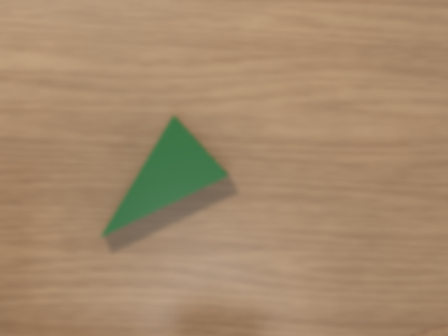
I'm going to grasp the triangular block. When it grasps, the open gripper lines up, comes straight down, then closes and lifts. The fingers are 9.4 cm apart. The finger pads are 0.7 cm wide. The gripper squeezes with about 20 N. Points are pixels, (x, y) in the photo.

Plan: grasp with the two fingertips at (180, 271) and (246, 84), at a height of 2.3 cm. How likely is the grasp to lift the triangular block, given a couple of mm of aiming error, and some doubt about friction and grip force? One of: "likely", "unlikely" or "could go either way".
unlikely
